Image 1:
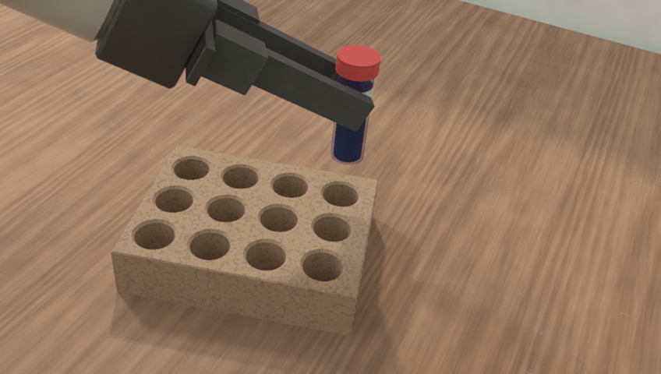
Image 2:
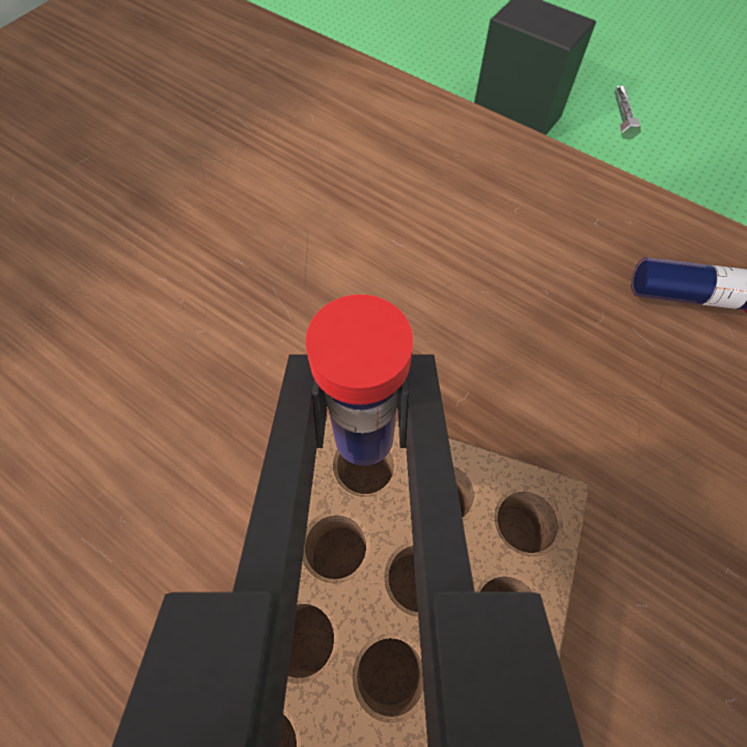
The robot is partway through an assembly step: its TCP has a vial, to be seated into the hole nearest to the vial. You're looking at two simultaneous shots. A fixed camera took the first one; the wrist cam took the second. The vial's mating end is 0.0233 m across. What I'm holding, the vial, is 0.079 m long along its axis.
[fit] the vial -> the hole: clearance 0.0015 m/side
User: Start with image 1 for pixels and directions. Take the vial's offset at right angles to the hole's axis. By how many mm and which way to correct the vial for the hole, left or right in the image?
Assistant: 0.9 mm left
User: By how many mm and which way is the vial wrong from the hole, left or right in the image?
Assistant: 0.9 mm right
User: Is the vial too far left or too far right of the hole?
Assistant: right
